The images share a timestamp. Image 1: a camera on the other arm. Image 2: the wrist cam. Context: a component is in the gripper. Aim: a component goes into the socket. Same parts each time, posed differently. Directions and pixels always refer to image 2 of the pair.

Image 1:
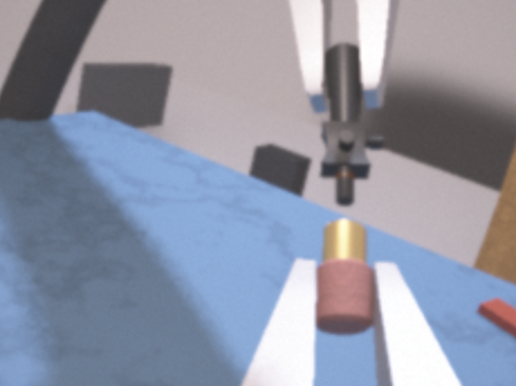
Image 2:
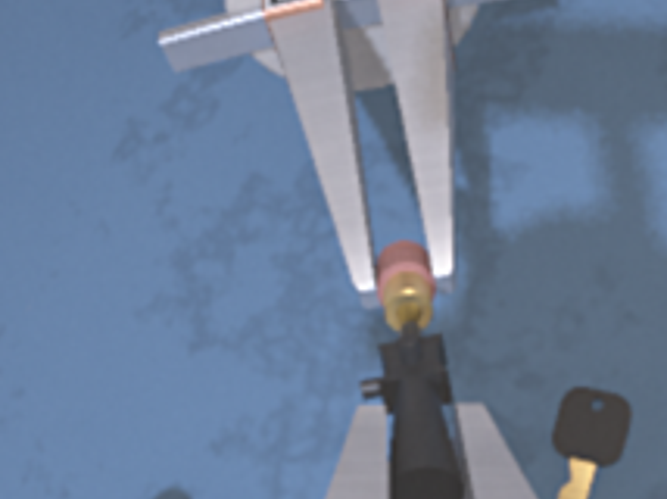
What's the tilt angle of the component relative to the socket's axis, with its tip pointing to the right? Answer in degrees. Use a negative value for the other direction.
0

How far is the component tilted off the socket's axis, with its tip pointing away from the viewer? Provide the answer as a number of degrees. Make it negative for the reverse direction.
0

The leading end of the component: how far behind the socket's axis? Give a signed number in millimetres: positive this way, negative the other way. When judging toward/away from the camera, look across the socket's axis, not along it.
0.0
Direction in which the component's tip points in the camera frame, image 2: [0.03, -0.49, 0.87]
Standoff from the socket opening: 7.3 mm

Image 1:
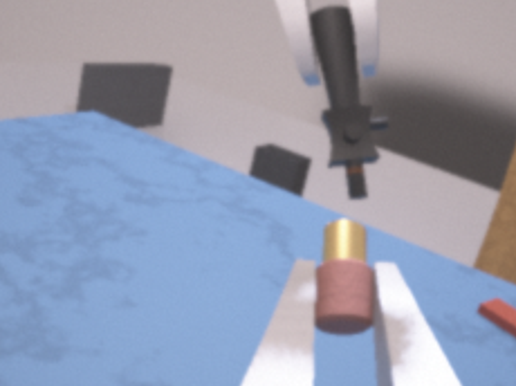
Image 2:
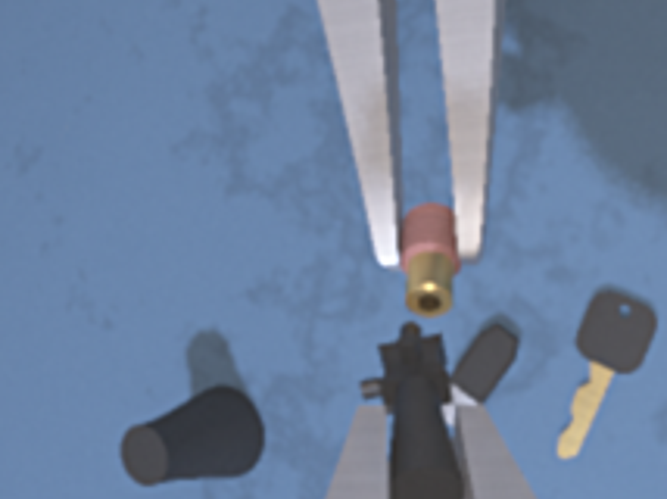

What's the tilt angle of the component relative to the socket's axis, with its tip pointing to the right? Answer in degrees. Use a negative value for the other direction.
-5

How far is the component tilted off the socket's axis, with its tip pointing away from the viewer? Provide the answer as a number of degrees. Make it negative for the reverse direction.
+23

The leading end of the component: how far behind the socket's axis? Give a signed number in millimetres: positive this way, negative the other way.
-0.5
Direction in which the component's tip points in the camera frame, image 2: [0.03, -0.49, 0.87]
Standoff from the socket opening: 7.8 mm

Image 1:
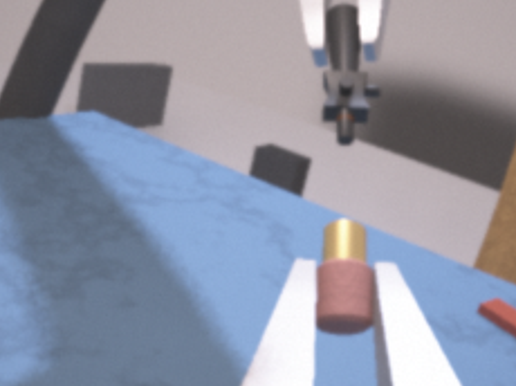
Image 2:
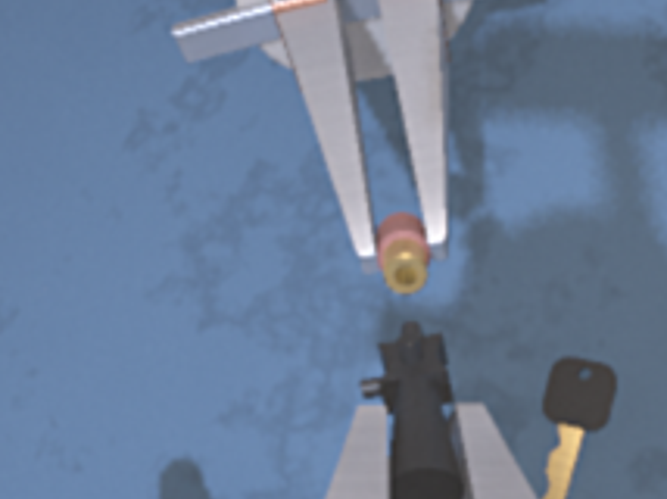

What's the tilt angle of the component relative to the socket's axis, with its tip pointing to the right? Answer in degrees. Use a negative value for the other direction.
0

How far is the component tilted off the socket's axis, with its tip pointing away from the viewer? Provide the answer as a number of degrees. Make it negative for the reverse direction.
0

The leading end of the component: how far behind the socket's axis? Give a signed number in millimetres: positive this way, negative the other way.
-0.1
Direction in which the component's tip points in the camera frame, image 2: [0.03, -0.49, 0.87]
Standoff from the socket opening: 25.3 mm

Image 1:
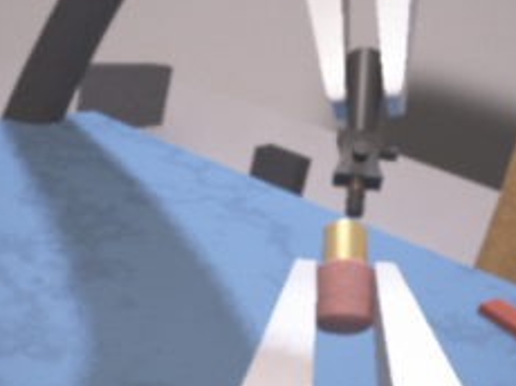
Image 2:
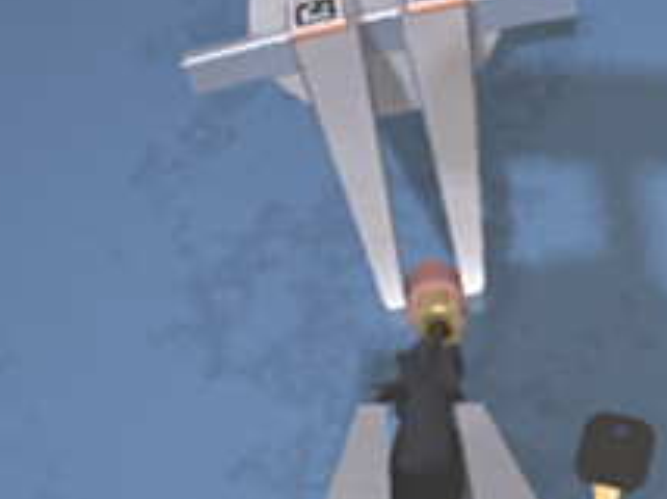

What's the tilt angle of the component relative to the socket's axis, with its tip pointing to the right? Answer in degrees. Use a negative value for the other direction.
+5

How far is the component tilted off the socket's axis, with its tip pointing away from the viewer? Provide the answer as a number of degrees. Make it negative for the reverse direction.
+3

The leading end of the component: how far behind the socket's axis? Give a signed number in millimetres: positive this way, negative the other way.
+0.5
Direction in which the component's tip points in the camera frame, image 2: [0.12, -0.41, 0.91]
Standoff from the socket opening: 4.3 mm
